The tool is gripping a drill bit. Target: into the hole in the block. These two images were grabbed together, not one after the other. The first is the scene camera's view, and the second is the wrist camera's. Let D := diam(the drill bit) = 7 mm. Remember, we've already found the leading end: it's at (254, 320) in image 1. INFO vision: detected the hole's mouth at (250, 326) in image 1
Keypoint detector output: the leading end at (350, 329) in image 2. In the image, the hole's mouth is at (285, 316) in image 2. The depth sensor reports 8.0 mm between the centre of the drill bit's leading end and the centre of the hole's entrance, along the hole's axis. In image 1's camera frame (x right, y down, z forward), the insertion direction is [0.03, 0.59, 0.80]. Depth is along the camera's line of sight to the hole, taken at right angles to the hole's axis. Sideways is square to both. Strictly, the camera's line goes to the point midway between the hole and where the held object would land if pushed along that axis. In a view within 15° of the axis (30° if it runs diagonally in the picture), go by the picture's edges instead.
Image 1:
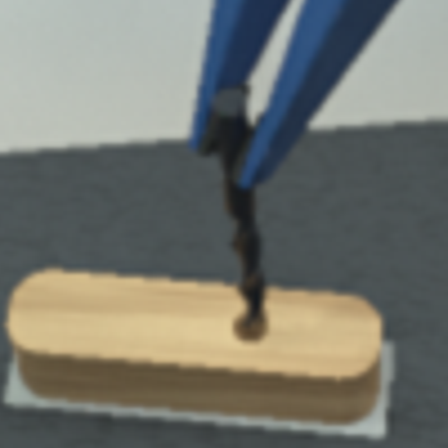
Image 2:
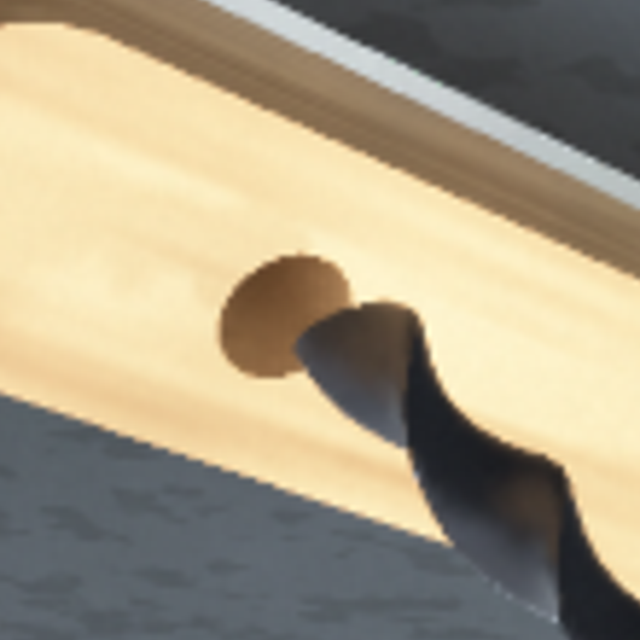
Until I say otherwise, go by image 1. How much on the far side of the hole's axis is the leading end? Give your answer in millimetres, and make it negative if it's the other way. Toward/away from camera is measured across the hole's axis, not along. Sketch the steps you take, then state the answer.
Image 1: leading end at (254, 320), hole at (250, 326)
Image 2: leading end at (350, 329), hole at (285, 316)
Let g be the gap along the axis, d the offset away from image 1's camera, and s the offset to the right in image 1
s ≈ 0.8 mm
In image 1 it looks 1.2 mm out along the axis: 0.51 g + 0.86 d = 1.2
In image 2 it looks 2.3 mm across the axis (right is positive): -0.83 d - 0.56 s = 2.3
Solving: g = 7.9 mm, d = -3.3 mm
So: -3.3
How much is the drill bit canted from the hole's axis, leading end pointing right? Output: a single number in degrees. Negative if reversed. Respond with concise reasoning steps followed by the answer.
Leading end at (254, 320)
50 mm back along its center line: (240, 196)
If it were straight, that would be at (244, 193)
The difference has a component of 4.4 px left
At about 4.93 px/mm, that's 4.4 / 4.93 = 0.9 mm
Its rear end leans asin(0.9 / 50) = 1° that way, so its leading end points right
So: 1
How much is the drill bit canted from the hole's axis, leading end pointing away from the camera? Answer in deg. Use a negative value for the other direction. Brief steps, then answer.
Leading end at (254, 320)
50 mm back along its center line: (240, 196)
If it were straight, that would be at (244, 193)
The difference has a component of 1.9 px towards the camera
At about 4.09 px/mm, that's 1.9 / 4.09 = 0.5 mm
Its rear end leans asin(0.5 / 50) = 1° that way, so its leading end points away from the camera
So: 1
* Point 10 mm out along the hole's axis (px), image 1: (249, 303)
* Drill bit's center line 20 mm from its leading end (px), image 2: (509, 507)
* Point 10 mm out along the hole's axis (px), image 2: (353, 398)
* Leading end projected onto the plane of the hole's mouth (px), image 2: (296, 266)
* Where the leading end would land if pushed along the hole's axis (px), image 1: (255, 339)
